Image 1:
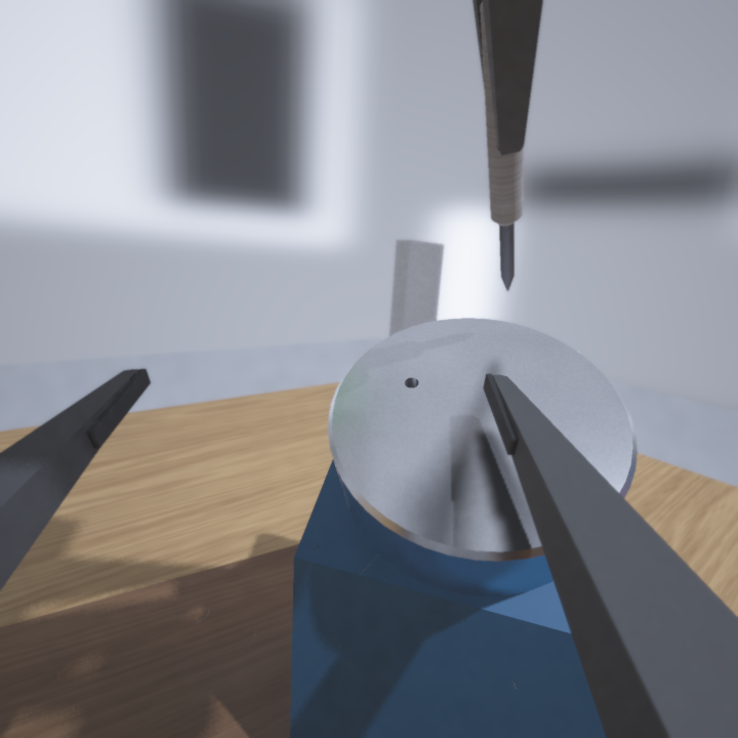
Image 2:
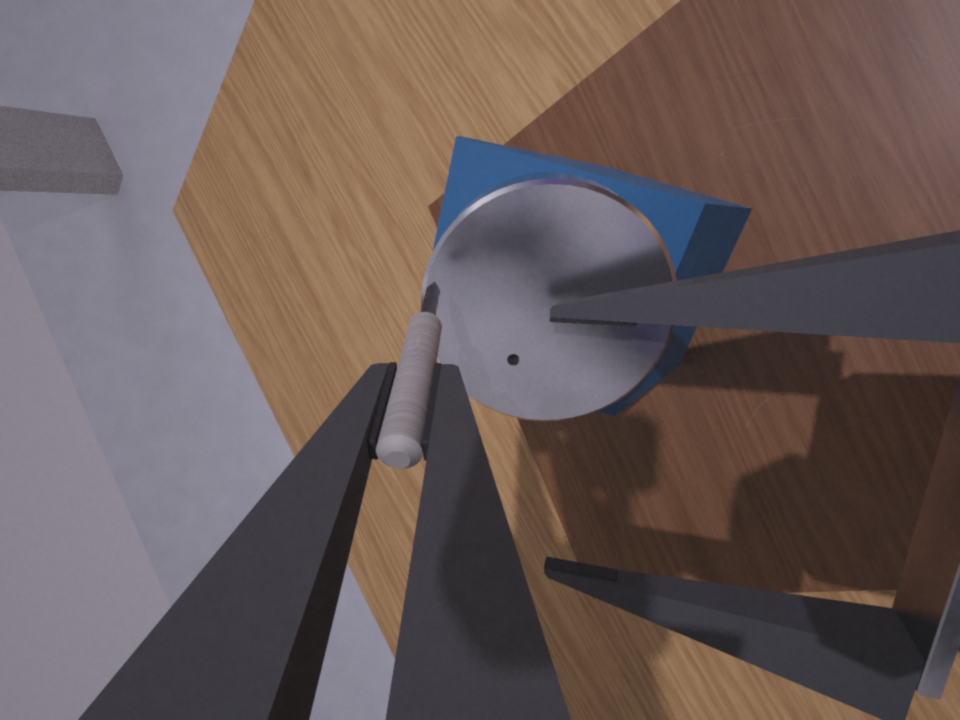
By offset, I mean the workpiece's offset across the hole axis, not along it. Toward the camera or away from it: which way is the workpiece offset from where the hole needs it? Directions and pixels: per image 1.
Away
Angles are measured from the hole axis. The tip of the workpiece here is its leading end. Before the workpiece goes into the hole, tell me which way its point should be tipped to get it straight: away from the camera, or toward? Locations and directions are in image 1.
Toward
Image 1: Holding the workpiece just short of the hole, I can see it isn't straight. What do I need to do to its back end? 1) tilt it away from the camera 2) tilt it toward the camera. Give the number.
1
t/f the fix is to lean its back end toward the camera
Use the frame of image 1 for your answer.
false
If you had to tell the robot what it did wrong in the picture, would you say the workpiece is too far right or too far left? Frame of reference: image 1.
I'd say it's too far right.
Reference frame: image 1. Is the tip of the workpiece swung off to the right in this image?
Yes.
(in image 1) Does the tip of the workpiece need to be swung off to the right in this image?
No.
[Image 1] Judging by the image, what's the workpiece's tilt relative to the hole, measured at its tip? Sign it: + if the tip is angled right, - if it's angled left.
8.0°
